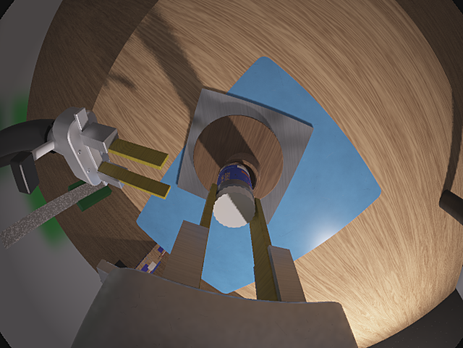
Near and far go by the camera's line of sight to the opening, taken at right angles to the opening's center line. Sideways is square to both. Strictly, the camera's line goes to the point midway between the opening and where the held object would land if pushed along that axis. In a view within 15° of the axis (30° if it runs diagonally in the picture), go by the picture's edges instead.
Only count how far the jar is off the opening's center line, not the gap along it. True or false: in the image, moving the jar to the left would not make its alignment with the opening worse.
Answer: False

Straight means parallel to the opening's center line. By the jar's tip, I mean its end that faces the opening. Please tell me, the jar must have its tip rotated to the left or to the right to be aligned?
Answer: To the right.

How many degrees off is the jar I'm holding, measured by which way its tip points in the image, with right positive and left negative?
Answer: -12.0°

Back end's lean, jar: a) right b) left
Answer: a

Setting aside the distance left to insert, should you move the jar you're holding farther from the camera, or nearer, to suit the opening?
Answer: Farther

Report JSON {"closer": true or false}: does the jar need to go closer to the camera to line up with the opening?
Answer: {"closer": false}
